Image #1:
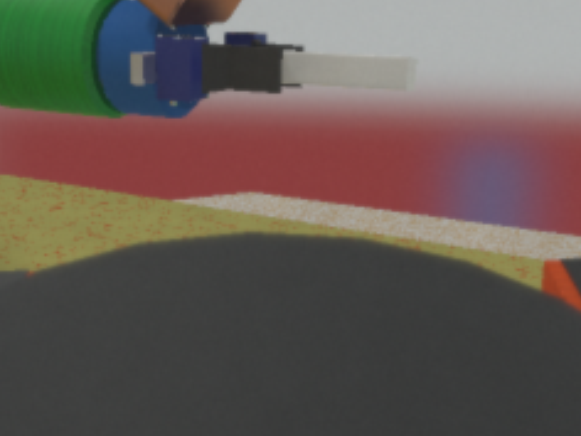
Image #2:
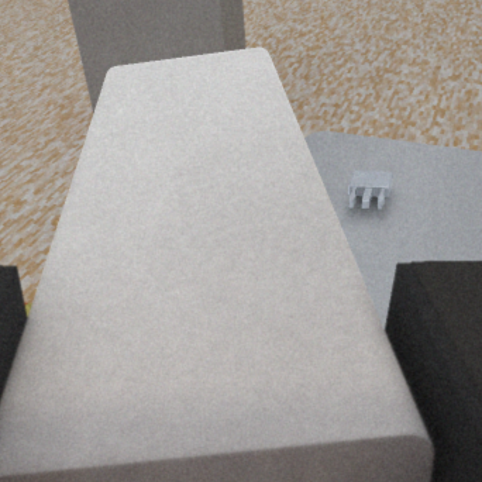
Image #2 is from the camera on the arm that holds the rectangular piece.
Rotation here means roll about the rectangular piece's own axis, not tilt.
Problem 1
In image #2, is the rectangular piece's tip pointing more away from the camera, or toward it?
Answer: Away

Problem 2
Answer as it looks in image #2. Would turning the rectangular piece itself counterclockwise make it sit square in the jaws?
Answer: No

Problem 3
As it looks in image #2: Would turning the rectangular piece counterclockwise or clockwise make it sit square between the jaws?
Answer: Clockwise

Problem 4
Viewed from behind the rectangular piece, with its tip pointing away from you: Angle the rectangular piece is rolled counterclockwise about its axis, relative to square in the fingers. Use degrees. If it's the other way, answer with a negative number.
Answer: 6
